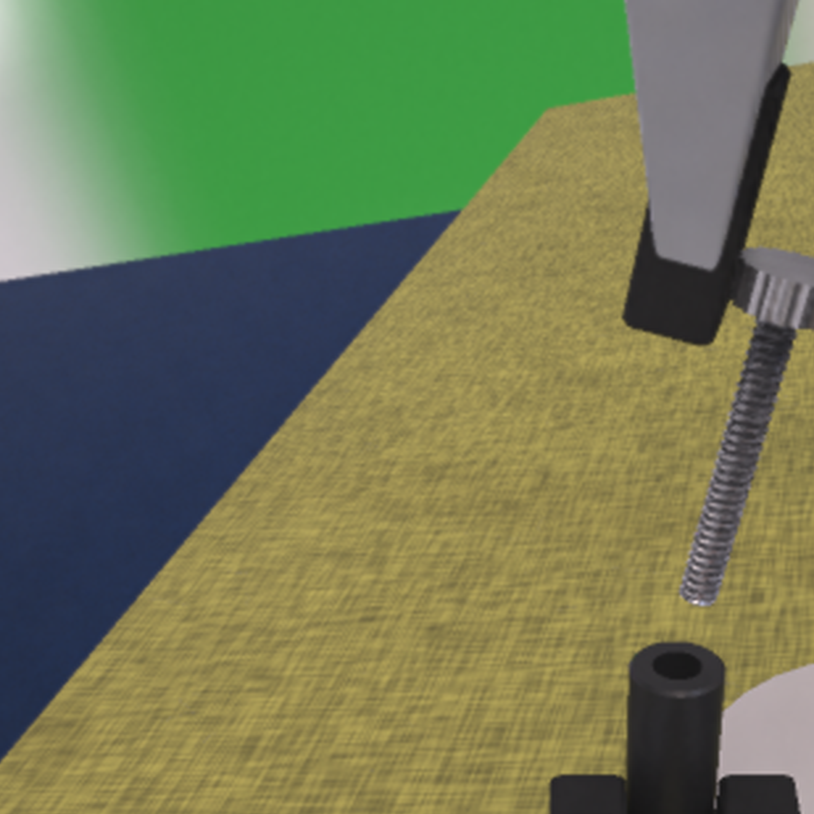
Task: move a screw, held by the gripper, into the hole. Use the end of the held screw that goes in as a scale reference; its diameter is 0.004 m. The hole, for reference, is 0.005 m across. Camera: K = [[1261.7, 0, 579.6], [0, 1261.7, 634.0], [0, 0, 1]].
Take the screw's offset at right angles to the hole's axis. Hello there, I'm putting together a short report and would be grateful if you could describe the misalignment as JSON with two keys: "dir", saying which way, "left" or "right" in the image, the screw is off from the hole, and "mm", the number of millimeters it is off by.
{"dir": "right", "mm": 1.6}
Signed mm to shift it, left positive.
1.6 mm
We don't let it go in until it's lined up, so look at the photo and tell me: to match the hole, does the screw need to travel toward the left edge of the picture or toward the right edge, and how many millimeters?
Toward the left edge, 1.6 mm
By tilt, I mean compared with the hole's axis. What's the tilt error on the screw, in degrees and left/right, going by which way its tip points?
11° left
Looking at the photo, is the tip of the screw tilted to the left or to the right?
To the left.
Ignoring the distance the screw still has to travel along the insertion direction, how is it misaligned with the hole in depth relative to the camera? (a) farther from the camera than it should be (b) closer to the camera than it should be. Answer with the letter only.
a
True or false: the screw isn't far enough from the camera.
False
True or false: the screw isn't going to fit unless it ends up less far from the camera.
True
